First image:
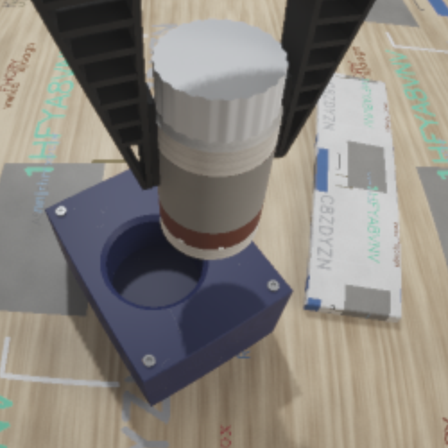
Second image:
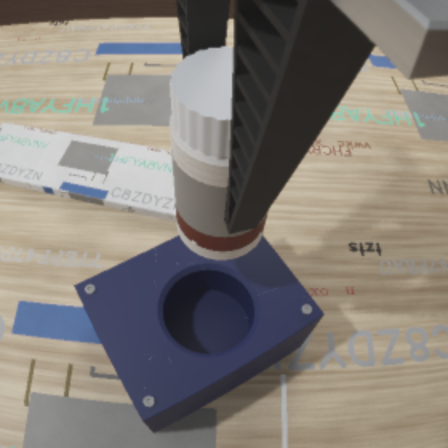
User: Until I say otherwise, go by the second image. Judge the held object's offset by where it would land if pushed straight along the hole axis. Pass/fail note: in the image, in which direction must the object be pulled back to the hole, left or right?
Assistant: Left
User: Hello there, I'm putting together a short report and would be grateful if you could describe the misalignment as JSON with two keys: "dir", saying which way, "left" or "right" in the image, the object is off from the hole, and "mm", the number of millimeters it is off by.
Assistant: {"dir": "right", "mm": 1.5}
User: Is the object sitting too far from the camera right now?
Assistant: Yes
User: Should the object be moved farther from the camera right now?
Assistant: No
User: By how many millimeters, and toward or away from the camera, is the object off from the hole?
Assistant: 18.8 mm away from the camera.
